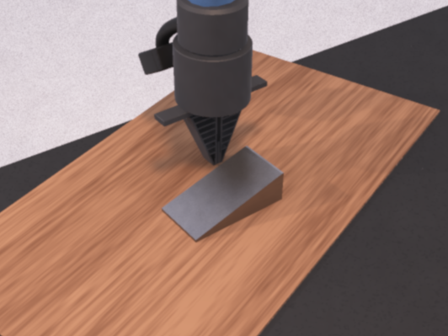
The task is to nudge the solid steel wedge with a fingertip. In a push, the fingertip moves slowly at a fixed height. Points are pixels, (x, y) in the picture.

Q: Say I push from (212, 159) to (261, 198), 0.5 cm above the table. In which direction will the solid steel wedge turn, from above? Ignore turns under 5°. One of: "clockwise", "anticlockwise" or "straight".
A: clockwise
